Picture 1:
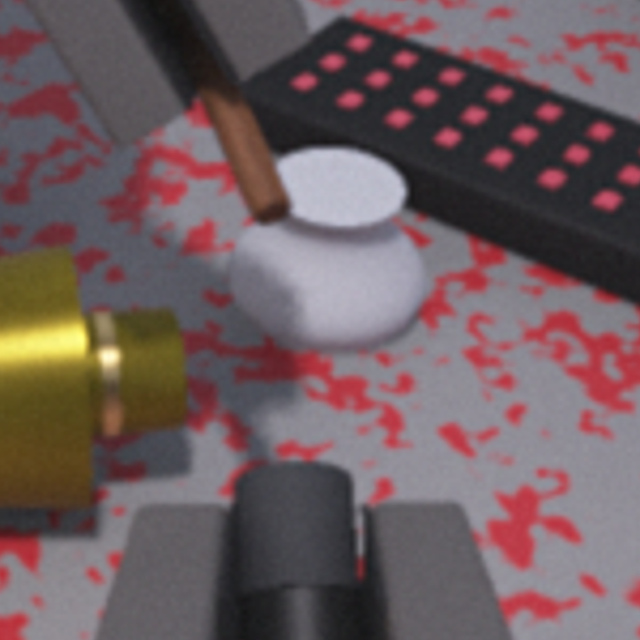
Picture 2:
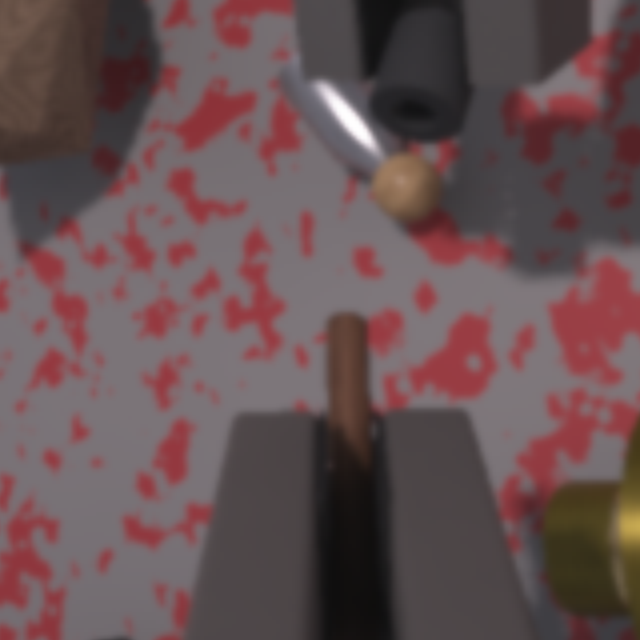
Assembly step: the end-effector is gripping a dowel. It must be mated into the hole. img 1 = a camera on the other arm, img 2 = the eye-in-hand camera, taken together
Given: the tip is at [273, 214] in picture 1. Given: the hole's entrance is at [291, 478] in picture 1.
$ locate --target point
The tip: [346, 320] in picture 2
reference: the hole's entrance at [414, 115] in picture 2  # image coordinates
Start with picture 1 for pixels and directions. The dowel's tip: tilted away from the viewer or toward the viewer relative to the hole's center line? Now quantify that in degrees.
6° toward
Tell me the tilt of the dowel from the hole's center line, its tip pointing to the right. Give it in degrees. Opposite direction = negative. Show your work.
Tip at [273, 214]
30 mm back along its center line: [195, 40]
If it were straight, that would be at [260, 12]
The difference has a component of 66.4 px to the left
At about 7.5 px/mm, that's 66.4 / 7.5 = 8.9 mm
Its rear end leans asin(8.9 / 30) = 17° that way, so its tip points to the right
Answer: 17
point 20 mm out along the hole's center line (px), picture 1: [280, 317]
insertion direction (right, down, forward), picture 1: [0.03, 0.91, -0.41]
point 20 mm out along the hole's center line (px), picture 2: [375, 231]
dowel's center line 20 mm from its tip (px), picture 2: [351, 466]
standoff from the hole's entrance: 33.9 mm
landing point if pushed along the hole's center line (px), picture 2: [414, 115]
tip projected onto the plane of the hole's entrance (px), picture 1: [292, 478]
